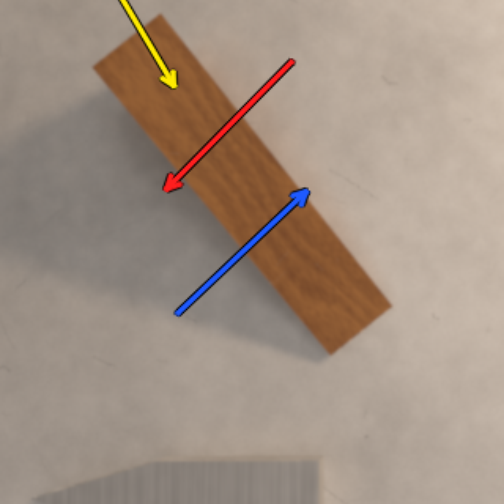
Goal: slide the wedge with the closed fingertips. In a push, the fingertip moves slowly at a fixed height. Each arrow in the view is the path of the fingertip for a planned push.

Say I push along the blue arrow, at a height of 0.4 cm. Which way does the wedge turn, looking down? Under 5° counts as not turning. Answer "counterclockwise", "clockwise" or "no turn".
counterclockwise
